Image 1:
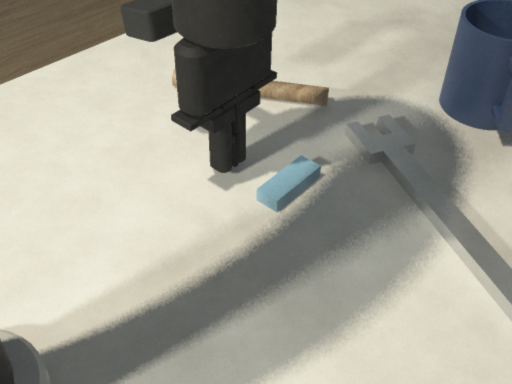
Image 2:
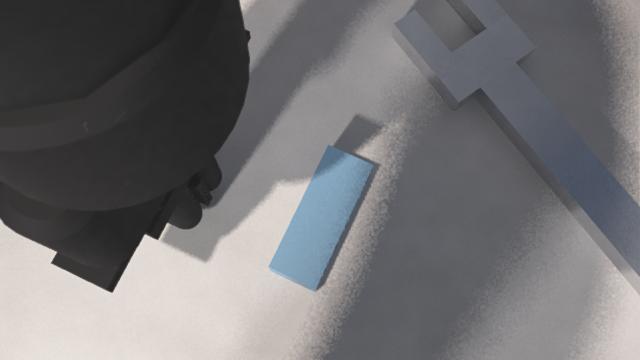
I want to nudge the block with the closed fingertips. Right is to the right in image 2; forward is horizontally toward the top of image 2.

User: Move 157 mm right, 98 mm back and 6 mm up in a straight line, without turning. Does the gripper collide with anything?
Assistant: Yes.
